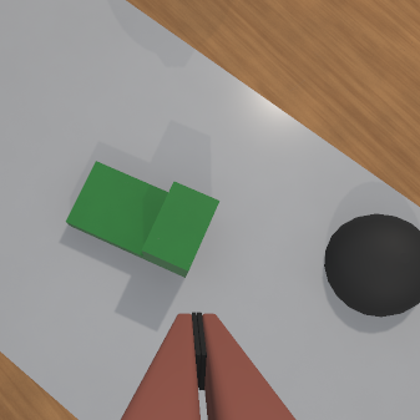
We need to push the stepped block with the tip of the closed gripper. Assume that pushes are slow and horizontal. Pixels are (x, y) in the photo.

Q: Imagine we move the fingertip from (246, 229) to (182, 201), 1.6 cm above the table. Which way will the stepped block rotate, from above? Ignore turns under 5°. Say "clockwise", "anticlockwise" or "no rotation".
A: anticlockwise
